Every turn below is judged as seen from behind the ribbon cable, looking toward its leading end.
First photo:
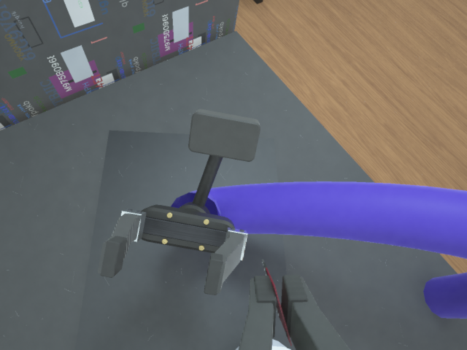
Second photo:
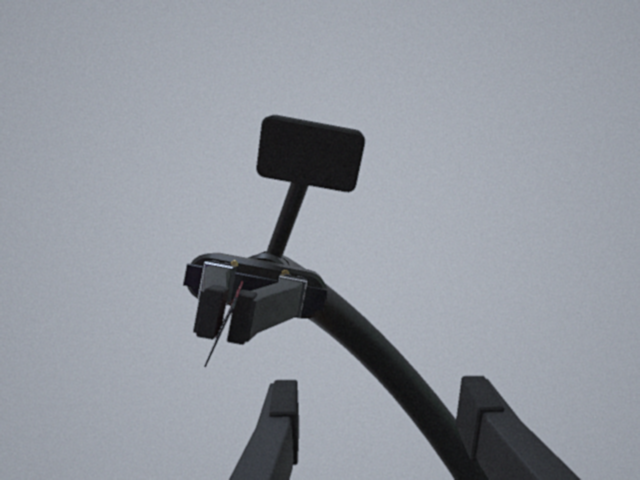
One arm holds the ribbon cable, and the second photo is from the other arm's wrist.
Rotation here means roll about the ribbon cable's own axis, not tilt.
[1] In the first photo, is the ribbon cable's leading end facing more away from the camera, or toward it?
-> Away
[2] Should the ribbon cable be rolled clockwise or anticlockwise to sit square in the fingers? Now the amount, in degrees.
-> Clockwise, 15 degrees
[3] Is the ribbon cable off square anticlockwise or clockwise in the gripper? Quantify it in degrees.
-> Anticlockwise, 15 degrees
